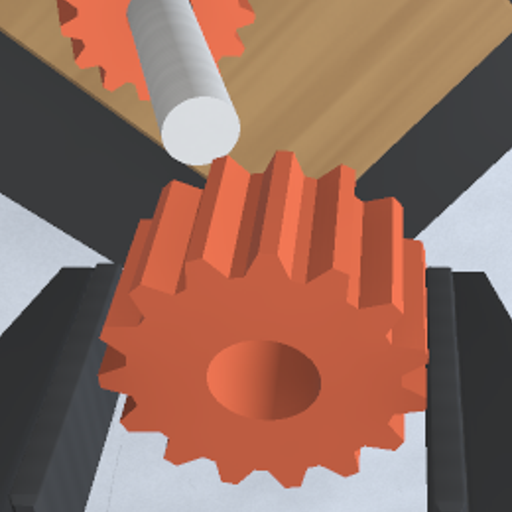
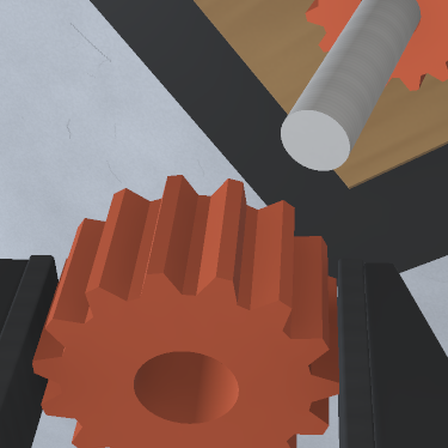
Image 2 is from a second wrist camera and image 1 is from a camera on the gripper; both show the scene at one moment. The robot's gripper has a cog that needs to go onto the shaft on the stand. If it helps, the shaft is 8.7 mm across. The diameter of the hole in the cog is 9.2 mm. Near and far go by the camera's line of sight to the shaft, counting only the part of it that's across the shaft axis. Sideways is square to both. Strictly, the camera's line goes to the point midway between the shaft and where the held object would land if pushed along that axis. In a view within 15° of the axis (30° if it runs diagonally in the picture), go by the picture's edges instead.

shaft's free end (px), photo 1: (201, 131)
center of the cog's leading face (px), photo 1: (280, 271)
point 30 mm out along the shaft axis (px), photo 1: (259, 297)
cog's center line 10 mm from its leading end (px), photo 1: (268, 351)
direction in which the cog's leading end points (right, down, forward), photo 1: [0.02, -0.55, 0.83]
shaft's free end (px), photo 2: (314, 141)
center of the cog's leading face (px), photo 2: (201, 284)
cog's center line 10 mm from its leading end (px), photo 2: (190, 360)
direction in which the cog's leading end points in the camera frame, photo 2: [0.02, -0.55, 0.83]
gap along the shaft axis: 26.6 mm
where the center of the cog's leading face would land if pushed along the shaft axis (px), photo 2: (294, 134)
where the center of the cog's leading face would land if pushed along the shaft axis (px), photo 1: (224, 130)
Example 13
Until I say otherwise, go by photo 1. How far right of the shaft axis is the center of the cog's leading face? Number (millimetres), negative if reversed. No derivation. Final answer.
2.5
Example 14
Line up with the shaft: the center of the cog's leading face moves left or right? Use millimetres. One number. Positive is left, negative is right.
2.5
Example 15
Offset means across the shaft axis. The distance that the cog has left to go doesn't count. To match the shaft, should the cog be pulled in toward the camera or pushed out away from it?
Pulled in
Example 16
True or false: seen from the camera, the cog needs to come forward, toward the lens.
True
